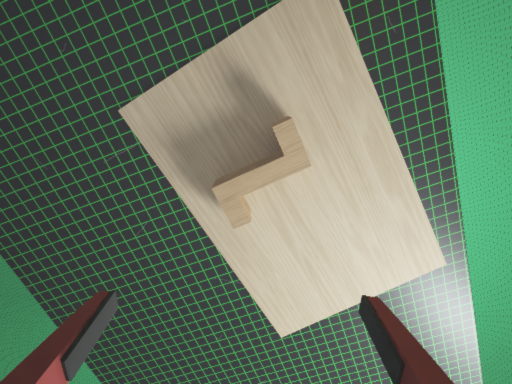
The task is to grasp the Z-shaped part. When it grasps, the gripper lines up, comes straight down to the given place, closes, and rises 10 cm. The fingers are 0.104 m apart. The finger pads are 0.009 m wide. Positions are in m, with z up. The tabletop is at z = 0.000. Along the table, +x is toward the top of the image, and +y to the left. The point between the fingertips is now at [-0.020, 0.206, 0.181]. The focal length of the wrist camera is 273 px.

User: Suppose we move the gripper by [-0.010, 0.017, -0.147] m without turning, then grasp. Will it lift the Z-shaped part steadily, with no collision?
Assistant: No
